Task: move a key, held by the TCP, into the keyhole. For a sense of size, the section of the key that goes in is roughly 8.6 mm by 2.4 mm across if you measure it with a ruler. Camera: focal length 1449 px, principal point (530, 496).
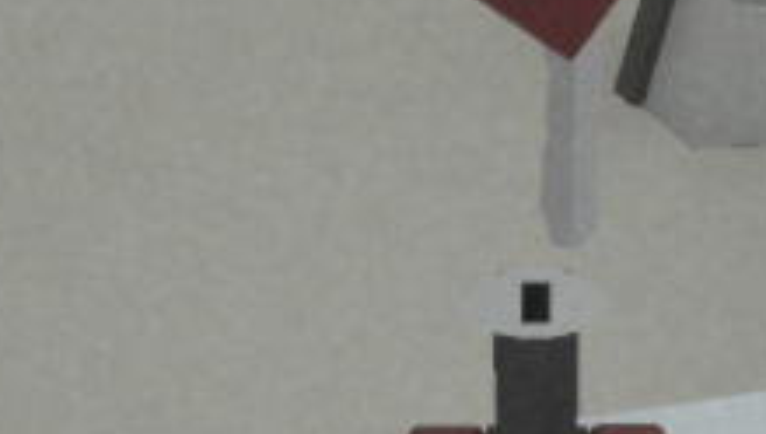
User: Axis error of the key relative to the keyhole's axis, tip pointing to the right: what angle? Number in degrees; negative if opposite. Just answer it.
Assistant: 0
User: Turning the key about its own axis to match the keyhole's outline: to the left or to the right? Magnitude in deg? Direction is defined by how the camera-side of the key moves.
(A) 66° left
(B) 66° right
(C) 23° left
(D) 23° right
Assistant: C
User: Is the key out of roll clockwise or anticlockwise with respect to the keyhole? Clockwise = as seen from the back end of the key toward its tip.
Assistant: Anticlockwise
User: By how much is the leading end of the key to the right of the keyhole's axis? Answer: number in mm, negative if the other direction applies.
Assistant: 3.0
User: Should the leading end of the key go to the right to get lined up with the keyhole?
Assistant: No
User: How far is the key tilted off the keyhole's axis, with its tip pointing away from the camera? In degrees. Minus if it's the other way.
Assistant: 0
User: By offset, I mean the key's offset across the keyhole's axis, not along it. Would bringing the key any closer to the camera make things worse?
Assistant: Yes
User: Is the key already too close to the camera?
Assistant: Yes
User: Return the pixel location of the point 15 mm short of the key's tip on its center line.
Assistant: (567, 87)
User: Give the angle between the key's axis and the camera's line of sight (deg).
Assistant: 65°
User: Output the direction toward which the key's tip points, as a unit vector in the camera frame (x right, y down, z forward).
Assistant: [0.01, 0.82, 0.58]
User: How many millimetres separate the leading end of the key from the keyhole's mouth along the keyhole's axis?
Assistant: 8.5 mm
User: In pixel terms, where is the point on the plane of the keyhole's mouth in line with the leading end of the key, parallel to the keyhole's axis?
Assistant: (566, 321)
